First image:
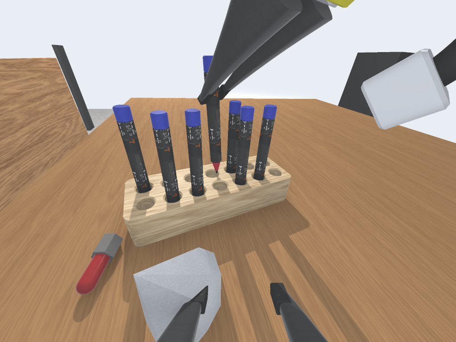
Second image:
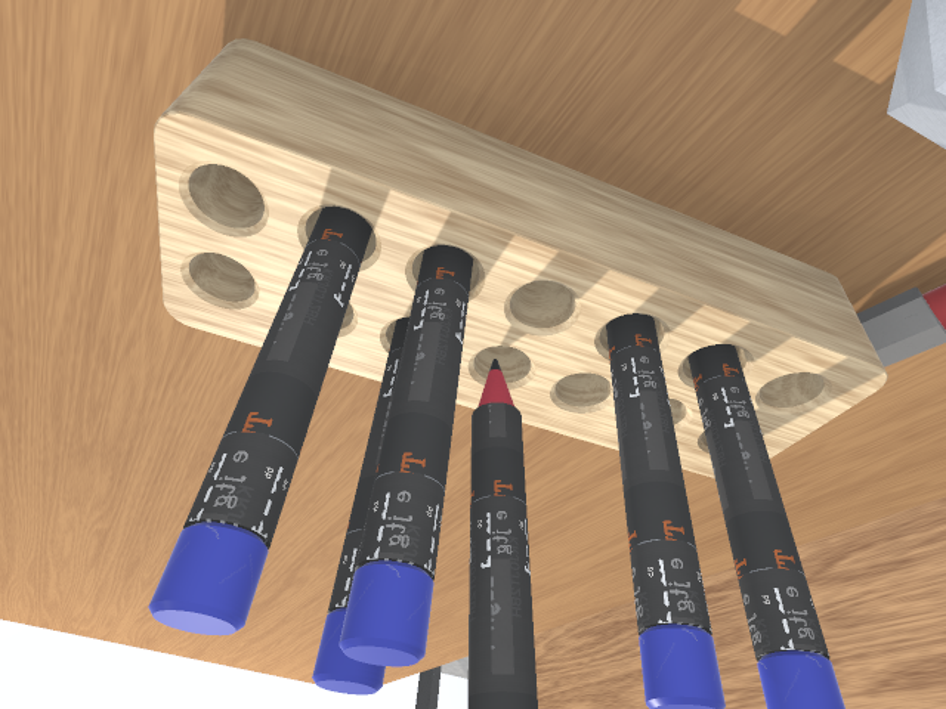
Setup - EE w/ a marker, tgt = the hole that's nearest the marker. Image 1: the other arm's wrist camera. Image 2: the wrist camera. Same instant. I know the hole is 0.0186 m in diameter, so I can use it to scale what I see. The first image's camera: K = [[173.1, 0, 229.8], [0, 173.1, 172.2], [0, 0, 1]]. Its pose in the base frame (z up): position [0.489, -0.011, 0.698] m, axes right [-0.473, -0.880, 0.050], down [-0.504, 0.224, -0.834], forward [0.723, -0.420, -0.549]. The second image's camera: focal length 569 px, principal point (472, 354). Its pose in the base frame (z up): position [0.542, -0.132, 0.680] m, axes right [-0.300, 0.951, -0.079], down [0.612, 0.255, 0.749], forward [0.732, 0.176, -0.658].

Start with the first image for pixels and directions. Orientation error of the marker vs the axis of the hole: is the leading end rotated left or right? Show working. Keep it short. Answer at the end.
Leading end at (216, 173)
50 mm back along its center line: (214, 139)
If it were straight, that would be at (217, 139)
The difference has a component of 2.2 px left
At about 0.83 px/mm, that's 2.2 / 0.83 = 2.7 mm
Its back end leans asin(2.7 / 50) = 3° that way, so its leading end points right
Answer: Right
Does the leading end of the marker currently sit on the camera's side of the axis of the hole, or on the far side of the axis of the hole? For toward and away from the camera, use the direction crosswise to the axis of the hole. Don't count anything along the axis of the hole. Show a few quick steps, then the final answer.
The first image: leading end at (216, 173), hole at (212, 173)
The second image: leading end at (495, 360), hole at (502, 368)
Let g be the gap along the axis, d the offset away from the first image's camera, and s the offset to the right in the first image
s ≈ 6.1 mm
In the first image it looks 0.0 mm out along the axis: 0.83 g + 0.55 d - 0.01 s = 0.0
In the second image it looks -2.2 mm across the axis (right is positive): -0.66 d - 0.75 s = -2.2
Solving: g = 2.5 mm, d = -3.6 mm
Answer: Camera's side
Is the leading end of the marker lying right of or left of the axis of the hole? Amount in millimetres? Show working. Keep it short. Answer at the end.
Leading end at (216, 173), hole at (212, 173)
Gap along the axis ≈ 2.4 mm
Pushed straight in, it lands at (216, 174)
Its miss has a component of 4.4 px right
Scale that way ≈ 0.72 px/mm
Offset = 4.4 / 0.72 = 6.1 mm
Answer: 6.1 mm right
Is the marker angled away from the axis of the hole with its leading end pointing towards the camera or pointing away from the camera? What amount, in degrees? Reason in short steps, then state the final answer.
If it were straight, the marker would be seen about 56° from end-on
It's seen about 54° from end-on
Its back end leans 56 - 54 = 2° towards the camera, so its leading end points away from the camera
Answer: 2° away
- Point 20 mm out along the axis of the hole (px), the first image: (212, 160)
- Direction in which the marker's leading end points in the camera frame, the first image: [0.00, 0.81, 0.59]
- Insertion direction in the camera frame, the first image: [-0.05, 0.83, 0.55]
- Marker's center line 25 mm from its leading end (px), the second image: (496, 428)
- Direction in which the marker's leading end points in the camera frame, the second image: [0.01, -0.75, 0.66]
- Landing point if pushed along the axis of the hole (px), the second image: (495, 354)
